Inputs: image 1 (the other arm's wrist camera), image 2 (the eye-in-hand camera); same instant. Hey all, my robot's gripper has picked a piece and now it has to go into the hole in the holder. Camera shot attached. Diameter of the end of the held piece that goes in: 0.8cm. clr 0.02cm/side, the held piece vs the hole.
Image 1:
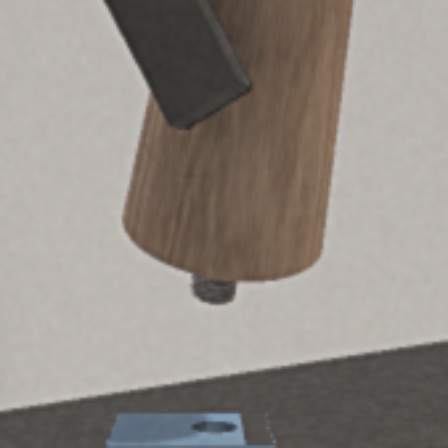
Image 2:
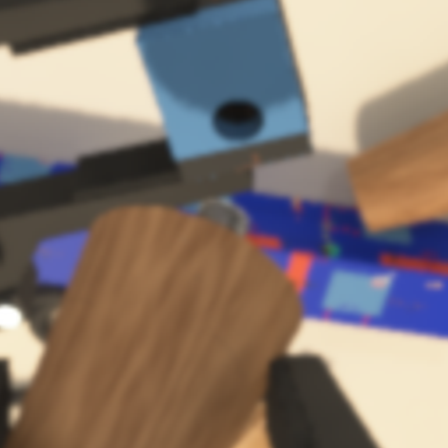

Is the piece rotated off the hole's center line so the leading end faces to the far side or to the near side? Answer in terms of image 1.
Far side

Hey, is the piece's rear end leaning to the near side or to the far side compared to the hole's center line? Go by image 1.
Near side

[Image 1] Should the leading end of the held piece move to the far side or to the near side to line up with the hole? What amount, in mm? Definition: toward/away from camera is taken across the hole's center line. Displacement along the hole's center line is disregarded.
2.5 mm to the far side

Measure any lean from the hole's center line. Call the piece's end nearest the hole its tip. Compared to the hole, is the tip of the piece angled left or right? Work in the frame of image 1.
Left.

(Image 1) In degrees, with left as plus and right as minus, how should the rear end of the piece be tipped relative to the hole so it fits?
+8.3°

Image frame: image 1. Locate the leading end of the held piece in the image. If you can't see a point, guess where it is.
[212, 293]

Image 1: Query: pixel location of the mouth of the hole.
[214, 427]

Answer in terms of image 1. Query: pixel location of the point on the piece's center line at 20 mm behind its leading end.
[230, 184]

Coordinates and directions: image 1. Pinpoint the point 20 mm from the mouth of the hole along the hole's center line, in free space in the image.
[215, 314]

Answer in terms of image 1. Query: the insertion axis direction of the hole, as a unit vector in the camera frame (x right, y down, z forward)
[0.00, 0.98, 0.22]

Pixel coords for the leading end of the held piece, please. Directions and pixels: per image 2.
[225, 215]

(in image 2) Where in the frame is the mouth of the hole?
[238, 121]

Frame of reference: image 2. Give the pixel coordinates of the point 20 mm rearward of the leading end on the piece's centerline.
[172, 326]

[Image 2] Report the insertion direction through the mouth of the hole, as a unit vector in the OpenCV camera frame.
[0.01, -0.67, 0.74]

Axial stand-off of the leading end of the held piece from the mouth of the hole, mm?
23.8 mm

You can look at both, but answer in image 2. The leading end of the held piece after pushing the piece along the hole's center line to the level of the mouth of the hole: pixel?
[222, 121]

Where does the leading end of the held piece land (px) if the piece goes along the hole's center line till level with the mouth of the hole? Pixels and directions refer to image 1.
[211, 430]
